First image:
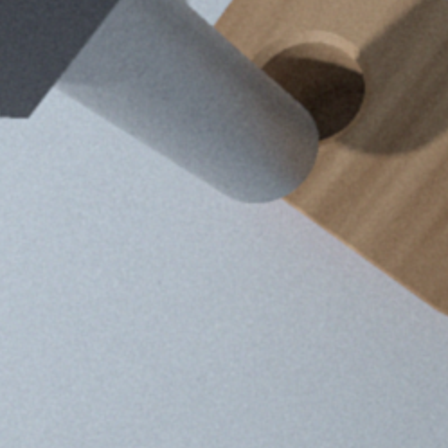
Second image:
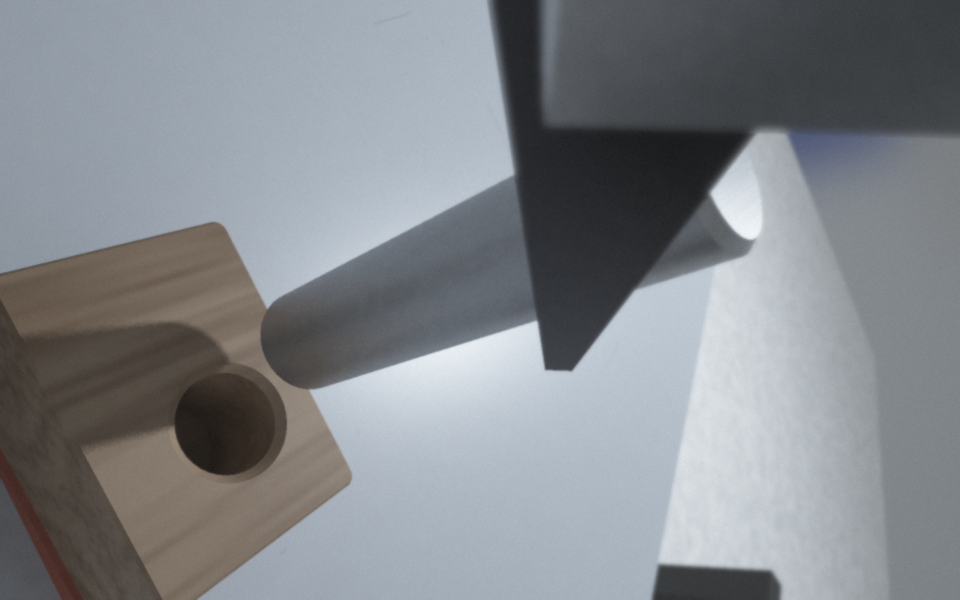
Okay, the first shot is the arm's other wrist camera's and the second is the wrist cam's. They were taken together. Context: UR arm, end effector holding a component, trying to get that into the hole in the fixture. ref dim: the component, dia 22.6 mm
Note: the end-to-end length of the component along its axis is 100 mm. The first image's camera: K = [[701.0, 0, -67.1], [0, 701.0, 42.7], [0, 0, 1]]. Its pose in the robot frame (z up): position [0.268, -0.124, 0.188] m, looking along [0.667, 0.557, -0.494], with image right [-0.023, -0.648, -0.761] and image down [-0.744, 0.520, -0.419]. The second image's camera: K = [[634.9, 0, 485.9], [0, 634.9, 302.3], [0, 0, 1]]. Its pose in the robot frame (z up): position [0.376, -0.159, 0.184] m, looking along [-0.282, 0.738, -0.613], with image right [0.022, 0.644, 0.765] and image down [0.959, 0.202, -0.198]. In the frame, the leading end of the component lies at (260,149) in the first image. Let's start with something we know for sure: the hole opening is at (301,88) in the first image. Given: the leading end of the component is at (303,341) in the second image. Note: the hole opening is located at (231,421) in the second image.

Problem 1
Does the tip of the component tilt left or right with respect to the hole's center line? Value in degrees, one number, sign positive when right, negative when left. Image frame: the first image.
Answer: 0
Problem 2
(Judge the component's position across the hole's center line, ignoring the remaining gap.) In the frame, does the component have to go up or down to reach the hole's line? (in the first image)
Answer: It has to go up in the frame.
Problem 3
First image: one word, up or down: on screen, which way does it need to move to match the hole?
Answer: up
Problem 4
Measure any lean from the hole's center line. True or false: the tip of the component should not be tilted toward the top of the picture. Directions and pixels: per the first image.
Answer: False
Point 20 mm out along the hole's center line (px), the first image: (262,55)
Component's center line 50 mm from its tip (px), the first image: (117,42)
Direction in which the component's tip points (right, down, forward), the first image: [0.71, 0.42, 0.56]
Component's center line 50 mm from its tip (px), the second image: (453,279)
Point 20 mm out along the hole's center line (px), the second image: (277,401)
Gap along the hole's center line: 15 mm
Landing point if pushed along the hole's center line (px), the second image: (269,359)
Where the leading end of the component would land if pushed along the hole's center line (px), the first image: (292,169)
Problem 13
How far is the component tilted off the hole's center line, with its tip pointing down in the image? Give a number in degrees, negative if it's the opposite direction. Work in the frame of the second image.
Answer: -3
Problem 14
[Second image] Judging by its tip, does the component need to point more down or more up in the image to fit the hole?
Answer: down
